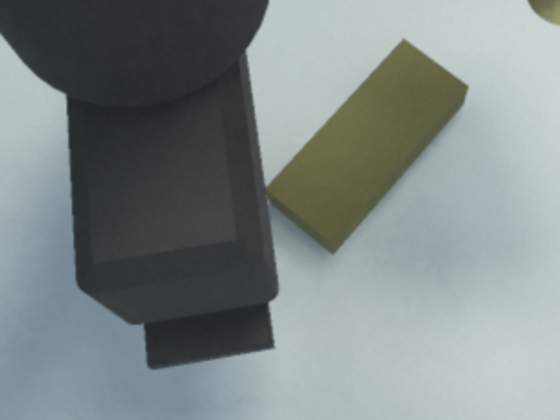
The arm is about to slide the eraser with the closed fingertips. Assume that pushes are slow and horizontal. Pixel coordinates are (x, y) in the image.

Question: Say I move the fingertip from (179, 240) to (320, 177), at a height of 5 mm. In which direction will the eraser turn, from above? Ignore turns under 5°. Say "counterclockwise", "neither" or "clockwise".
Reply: neither
